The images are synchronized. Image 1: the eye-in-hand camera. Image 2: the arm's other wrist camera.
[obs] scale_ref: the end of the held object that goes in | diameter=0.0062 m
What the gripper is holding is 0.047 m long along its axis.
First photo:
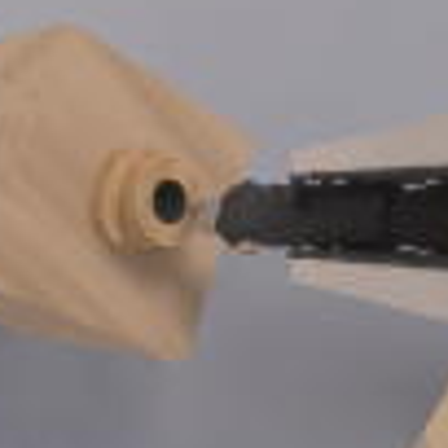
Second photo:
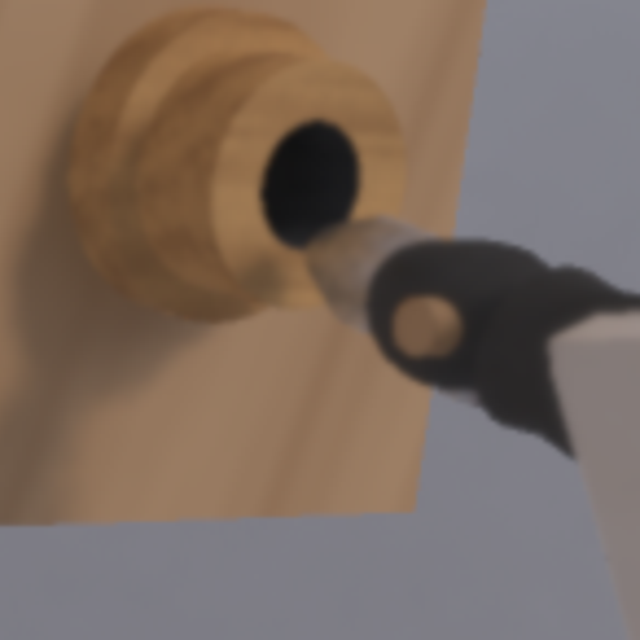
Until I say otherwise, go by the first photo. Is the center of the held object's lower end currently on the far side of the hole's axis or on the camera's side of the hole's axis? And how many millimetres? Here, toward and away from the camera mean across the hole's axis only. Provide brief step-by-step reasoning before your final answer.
The first photo: tip at (194, 215), hole at (170, 201)
The second photo: tip at (326, 252), hole at (311, 185)
Let g be the gap along the axis, d the offset away from the first photo's camera, and s the offset downward in the first photo
s ≈ 2.1 mm
In the first photo it looks 3.9 mm out along the axis: 0.63 g + 0.77 d - 0.01 s = 3.9
In the second photo it looks 3.4 mm across the axis (down is positive): 0.87 d + 0.49 s = 3.4
Solving: g = 2.9 mm, d = 2.7 mm
So: far side, 2.7 mm
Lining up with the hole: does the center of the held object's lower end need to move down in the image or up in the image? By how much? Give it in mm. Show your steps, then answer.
Tip at (194, 215), hole at (170, 201)
Gap along the axis ≈ 2.9 mm
Pushed straight in, it lands at (182, 215)
Its miss has a component of 13.4 px down in the image
Scale that way ≈ 6.3 px/mm
Offset = 13.4 / 6.3 = 2.1 mm
So: up, 2.1 mm
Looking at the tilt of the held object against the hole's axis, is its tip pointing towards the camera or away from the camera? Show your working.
If it were straight, the held object would be seen about 41° from end-on
It's seen about 50° from end-on
Its back end leans 50 - 41 = 9° away from the camera, so its tip points towards the camera
So: towards
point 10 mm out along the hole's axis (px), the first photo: (212, 201)
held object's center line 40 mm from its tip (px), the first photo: (427, 217)
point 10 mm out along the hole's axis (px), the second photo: (444, 213)
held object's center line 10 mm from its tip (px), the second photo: (466, 313)
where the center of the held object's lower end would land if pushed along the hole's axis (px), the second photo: (289, 243)
